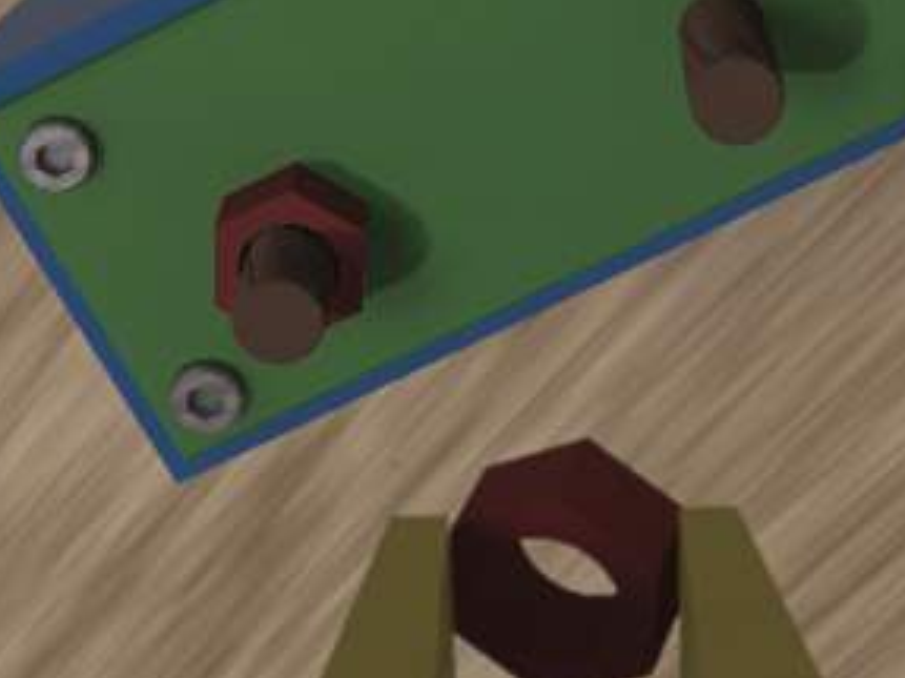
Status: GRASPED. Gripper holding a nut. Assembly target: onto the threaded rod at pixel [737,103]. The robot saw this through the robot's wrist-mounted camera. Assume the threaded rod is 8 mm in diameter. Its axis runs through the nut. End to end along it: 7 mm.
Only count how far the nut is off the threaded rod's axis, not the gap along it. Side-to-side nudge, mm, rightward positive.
14.1 mm
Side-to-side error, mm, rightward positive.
-14.1 mm
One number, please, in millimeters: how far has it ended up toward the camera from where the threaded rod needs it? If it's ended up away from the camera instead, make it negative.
-4.9 mm
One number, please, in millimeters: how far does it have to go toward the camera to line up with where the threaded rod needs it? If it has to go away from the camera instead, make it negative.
+4.9 mm
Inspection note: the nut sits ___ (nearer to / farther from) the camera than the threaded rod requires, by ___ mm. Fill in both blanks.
Farther from, 4.9 mm
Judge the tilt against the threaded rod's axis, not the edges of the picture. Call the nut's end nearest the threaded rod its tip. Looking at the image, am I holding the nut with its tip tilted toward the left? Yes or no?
No
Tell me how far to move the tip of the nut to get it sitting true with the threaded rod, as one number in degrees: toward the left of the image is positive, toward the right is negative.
19°
